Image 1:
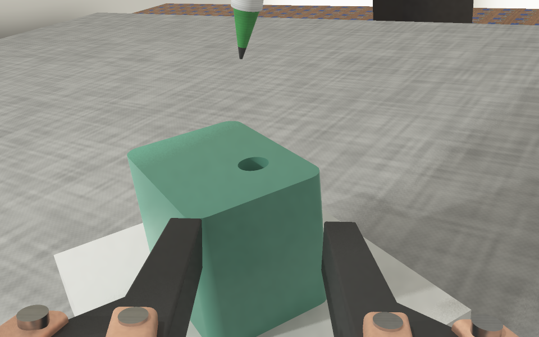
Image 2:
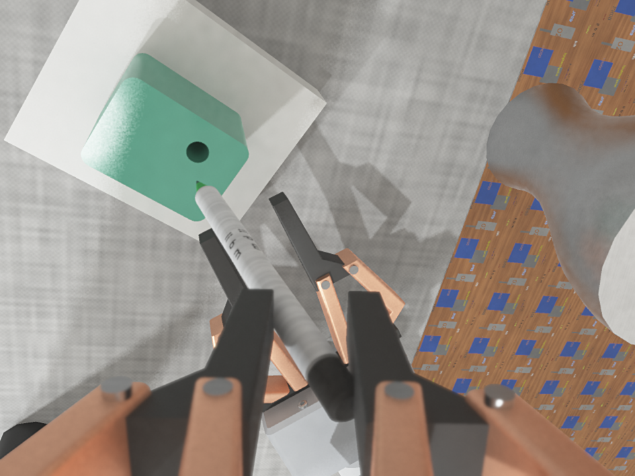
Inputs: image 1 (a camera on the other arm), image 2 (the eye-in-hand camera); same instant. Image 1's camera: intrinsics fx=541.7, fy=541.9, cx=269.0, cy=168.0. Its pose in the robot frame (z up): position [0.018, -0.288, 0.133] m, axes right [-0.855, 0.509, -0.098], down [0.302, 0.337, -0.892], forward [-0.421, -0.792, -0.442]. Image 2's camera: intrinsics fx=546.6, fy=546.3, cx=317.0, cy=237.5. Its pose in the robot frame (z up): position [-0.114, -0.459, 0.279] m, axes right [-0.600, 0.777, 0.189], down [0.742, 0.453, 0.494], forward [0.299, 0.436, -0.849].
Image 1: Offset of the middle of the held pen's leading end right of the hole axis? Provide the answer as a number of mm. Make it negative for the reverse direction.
0.2
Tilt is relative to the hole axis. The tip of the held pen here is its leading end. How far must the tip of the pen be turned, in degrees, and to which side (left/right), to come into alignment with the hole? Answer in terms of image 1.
13 degrees, right
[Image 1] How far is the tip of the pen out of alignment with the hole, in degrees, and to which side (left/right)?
13 degrees, left
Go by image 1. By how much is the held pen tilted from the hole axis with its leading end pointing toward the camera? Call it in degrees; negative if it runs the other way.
-6
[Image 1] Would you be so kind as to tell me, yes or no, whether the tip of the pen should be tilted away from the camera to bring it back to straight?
No
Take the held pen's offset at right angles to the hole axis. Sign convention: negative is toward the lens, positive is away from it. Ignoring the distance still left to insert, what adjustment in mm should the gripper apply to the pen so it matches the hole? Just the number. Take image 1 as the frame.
-0.8
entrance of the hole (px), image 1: (253,163)
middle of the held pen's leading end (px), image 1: (240,58)
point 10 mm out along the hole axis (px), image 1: (249,132)
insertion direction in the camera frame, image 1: [0.10, 0.89, 0.44]
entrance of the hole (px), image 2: (197,152)
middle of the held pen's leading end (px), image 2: (197,181)
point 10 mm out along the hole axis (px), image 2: (197,161)
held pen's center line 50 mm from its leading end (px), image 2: (240,246)
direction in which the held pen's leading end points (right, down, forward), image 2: [-0.42, -0.45, 0.79]
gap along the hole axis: 31.0 mm
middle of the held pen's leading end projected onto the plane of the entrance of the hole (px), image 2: (197,150)
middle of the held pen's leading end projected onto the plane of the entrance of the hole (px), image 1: (253,162)
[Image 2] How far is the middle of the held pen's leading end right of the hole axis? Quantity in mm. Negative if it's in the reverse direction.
-0.3
